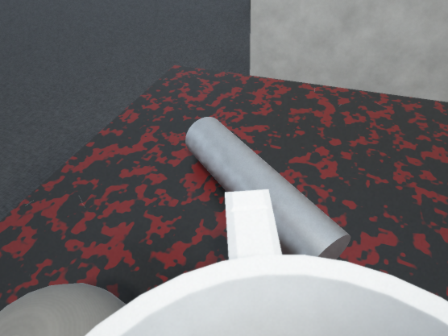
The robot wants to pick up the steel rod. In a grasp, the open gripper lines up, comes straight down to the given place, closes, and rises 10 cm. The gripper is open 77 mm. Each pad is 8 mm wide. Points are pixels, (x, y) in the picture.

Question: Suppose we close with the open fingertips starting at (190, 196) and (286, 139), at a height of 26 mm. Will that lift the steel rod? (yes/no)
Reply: no
